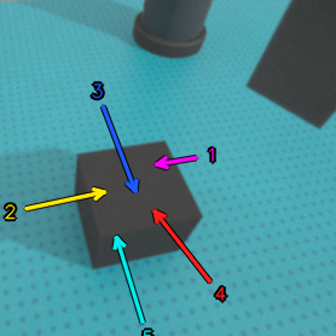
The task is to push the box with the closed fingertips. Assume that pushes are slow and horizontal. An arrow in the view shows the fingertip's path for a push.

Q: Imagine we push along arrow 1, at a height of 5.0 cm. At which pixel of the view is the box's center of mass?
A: [129, 203]

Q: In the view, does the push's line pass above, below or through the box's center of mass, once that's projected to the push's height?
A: Above it

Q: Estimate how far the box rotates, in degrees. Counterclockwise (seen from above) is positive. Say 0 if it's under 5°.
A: 19
